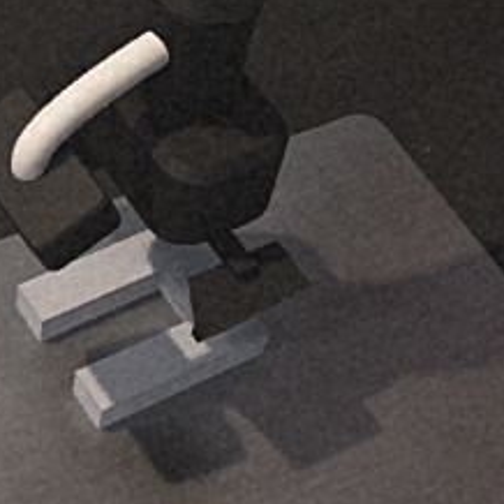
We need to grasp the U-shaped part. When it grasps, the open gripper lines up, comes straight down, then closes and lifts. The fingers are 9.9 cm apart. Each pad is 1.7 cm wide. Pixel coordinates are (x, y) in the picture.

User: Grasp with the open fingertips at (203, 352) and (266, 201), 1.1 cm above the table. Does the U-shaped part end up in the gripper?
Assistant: No
